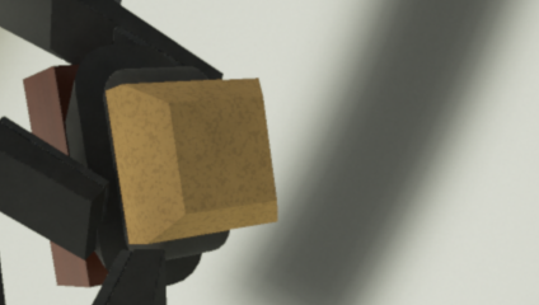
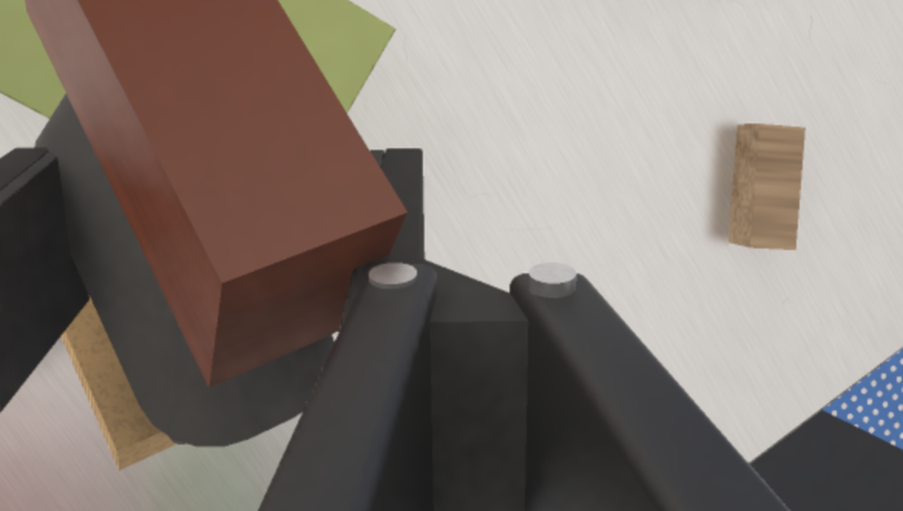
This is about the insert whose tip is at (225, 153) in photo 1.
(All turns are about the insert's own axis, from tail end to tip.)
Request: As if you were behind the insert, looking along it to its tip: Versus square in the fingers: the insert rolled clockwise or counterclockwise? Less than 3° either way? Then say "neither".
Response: Counterclockwise

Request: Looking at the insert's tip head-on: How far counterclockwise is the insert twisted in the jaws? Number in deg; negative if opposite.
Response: -32

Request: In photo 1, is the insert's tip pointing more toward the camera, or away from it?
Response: Toward

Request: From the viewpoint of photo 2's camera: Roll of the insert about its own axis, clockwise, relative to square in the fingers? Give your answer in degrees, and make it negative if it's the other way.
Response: -32
